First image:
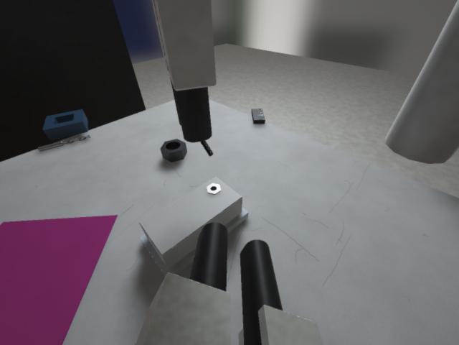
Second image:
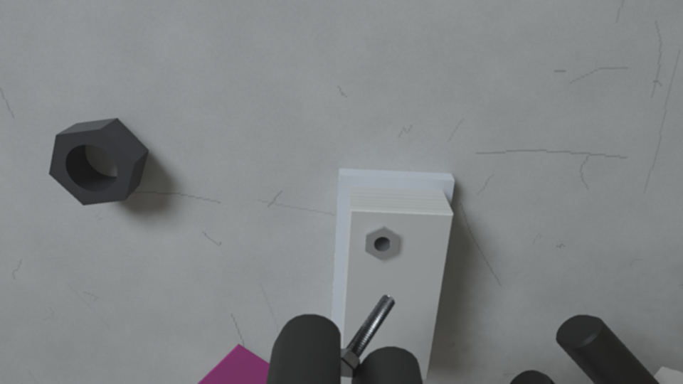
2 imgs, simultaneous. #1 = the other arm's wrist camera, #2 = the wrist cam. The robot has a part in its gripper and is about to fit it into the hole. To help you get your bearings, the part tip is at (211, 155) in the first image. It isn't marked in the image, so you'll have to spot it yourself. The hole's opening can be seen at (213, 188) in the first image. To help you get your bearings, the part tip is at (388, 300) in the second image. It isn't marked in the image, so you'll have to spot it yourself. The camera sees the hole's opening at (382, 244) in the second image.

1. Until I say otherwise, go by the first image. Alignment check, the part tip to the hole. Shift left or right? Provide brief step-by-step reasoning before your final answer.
Leading end at (211, 155), hole at (213, 188)
Gap along the axis ≈ 32.3 mm
Pushed straight in, it lands at (214, 186)
Its miss has a component of 1.3 px right
Scale that way ≈ 1.22 px/mm
Offset = 1.3 / 1.22 = 1.1 mm
So: left
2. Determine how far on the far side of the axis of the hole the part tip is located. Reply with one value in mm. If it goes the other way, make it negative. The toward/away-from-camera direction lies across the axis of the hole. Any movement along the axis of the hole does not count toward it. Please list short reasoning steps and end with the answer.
The first image: leading end at (211, 155), hole at (213, 188)
The second image: leading end at (388, 300), hole at (382, 244)
Let g be the gap along the axis, d the offset away from the first image's camera, and s the offset to the right in the first image
s ≈ 1.0 mm
In the first image it looks 24.0 mm out along the axis: 0.7 g + 0.71 d = 24.0
In the second image it looks 14.7 mm out along the axis: 0.51 g - 0.63 d - 0.59 s = 14.7
Solving: g = 32.3 mm, d = 1.9 mm
So: 1.9
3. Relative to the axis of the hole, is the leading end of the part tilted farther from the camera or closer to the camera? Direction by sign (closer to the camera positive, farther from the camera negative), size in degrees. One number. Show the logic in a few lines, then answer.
If it were straight, the part would be seen about 54° from end-on
It's seen about 75° from end-on
Its back end leans 75 - 54 = 21° farther from the camera, so its leading end points closer to the camera
So: 21
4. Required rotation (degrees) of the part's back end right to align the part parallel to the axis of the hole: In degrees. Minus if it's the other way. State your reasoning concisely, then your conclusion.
Leading end at (211, 155)
10 mm back along its center line: (204, 143)
If it were straight, that would be at (210, 143)
The difference has a component of 6.3 px left
At about 1.44 px/mm, that's 6.3 / 1.44 = 4.4 mm
Its back end leans asin(4.4 / 10) = 26° that way, so its leading end points right
So: 26
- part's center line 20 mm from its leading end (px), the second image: (350, 355)
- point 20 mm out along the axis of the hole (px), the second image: (387, 279)
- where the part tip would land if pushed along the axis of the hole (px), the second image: (379, 238)
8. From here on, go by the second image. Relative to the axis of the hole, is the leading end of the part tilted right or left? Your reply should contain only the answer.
right
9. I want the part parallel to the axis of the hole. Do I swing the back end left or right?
right
